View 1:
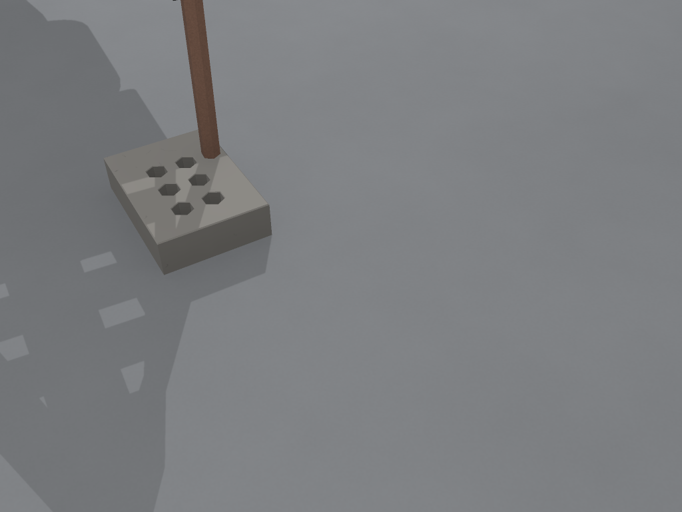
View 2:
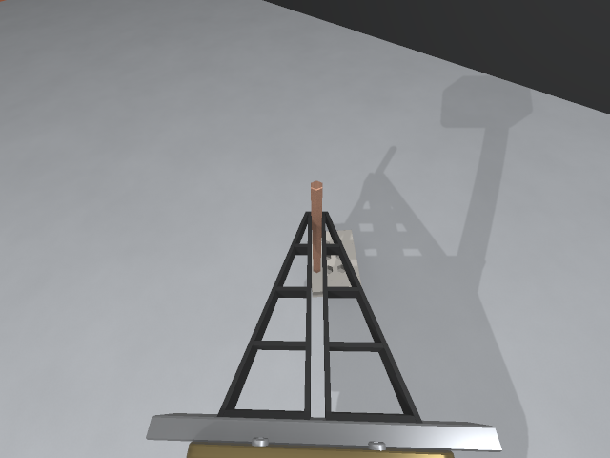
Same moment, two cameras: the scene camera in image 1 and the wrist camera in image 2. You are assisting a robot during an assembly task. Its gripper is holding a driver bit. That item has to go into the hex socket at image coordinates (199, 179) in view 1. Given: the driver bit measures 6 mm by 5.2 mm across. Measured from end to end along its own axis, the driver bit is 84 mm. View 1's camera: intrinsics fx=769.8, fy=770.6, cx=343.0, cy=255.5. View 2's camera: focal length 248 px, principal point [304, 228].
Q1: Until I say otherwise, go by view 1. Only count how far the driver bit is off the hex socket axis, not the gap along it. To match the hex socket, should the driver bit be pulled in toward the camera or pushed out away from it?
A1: Pulled in
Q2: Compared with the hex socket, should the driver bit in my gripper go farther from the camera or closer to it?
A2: It should go closer to the camera.
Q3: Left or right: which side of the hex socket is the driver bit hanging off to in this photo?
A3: right
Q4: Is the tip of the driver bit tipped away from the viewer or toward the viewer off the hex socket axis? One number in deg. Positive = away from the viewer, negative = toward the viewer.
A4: +2
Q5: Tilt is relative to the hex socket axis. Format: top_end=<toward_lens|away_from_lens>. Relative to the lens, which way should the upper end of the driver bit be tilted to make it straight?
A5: top_end=away_from_lens
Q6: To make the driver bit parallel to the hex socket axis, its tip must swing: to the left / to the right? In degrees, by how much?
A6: Right, 1°
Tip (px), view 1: [211, 154]
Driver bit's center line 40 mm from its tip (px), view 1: [196, 36]
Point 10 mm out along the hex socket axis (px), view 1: [194, 151]
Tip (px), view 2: [316, 269]
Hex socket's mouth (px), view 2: [326, 256]
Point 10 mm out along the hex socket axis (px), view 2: [327, 249]
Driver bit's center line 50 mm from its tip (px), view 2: [316, 229]
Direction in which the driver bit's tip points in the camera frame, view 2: [0.04, 0.57, 0.82]
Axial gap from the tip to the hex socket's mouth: 0 mm
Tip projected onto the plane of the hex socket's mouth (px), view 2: [316, 269]
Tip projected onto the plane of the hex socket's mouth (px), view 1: [211, 154]
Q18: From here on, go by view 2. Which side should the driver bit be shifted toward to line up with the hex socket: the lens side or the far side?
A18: the far side
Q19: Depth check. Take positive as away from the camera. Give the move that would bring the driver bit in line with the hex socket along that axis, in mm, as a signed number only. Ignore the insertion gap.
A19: +11
